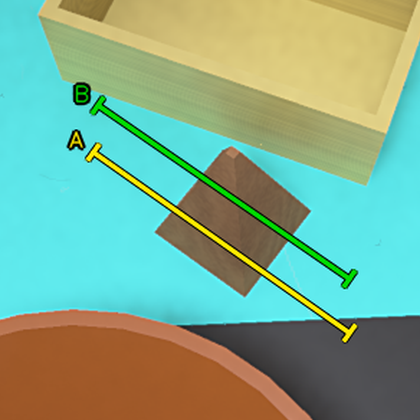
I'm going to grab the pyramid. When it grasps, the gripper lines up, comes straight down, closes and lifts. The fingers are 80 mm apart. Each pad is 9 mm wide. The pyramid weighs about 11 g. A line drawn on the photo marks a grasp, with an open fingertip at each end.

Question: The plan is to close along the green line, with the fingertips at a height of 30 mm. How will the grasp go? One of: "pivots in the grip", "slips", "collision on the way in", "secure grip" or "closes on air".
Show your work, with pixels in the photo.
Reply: Open fingertips: (98, 105) and (349, 278)
Way in: clear.
The fingers overlap it by 17 mm from their tips.
Width at the pads: 12 mm
Once gripped, the pads press on it about 20° from head-on.
Weight: about 11 g
Center of mass: (233, 205), 3 mm horizontally from the middle of where it's gripped
The pads can hold that.
Answer: secure grip
